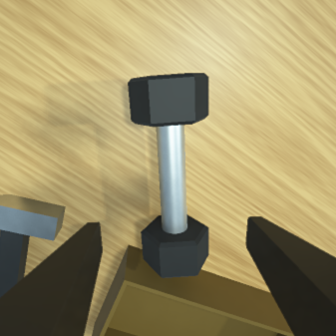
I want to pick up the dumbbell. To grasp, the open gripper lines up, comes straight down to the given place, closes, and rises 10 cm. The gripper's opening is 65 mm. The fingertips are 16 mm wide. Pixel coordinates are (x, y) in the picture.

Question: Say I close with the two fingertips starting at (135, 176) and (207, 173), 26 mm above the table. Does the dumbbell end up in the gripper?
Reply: Yes.
